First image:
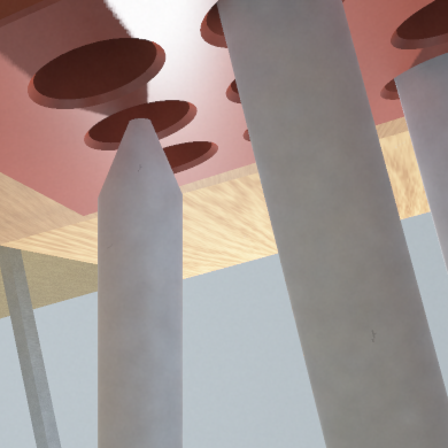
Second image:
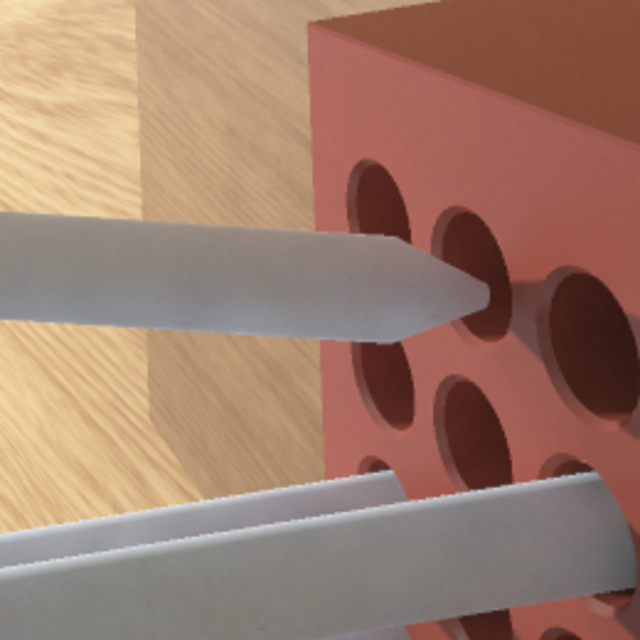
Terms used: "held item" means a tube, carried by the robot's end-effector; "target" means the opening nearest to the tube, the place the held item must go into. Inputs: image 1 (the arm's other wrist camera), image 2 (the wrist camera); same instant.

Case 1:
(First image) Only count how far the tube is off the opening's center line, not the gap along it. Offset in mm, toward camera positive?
3 mm

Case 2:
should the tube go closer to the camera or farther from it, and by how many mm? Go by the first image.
farther from the camera, 3 mm

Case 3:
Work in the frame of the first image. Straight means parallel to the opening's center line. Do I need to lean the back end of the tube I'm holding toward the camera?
Yes.

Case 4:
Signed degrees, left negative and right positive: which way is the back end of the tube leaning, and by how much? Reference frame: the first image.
-13°

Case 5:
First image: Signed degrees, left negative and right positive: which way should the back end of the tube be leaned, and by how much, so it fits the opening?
+13°
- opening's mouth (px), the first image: (139, 127)
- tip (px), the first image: (139, 121)
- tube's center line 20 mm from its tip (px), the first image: (139, 282)
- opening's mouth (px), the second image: (469, 278)
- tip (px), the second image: (482, 295)
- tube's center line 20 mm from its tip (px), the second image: (282, 283)
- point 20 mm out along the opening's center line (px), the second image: (272, 309)
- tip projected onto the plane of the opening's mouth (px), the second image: (486, 294)
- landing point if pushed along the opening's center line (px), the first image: (139, 118)

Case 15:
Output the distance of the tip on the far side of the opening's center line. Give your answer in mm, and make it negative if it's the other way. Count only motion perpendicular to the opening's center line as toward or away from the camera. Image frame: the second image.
-2
